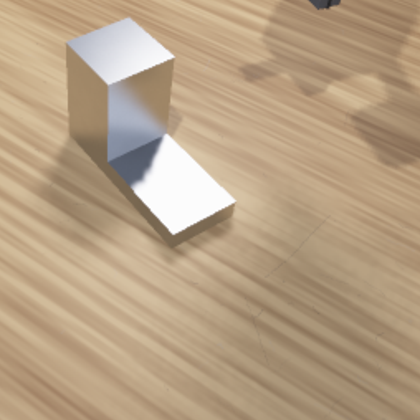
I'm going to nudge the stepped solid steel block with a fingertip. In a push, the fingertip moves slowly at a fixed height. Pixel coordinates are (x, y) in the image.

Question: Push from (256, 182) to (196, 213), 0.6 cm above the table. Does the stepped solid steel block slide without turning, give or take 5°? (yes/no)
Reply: no
